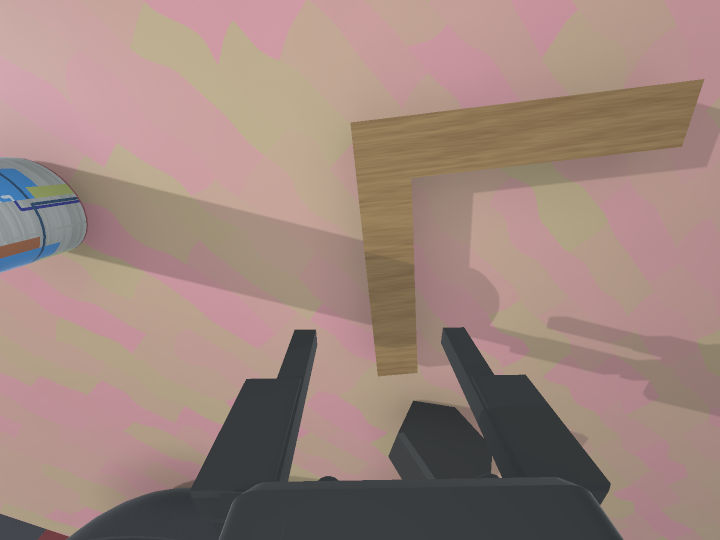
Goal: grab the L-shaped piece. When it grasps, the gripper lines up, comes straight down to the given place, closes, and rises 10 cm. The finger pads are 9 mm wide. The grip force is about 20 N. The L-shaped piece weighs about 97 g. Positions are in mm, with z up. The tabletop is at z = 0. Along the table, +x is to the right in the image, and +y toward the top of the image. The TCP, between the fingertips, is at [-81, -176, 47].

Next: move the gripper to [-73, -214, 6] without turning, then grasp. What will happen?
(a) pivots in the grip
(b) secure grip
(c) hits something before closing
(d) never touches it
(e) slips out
b

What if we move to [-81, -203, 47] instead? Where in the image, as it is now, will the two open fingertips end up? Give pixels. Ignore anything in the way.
[320, 376] and [435, 374]

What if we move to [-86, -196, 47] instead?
[309, 366] and [427, 364]
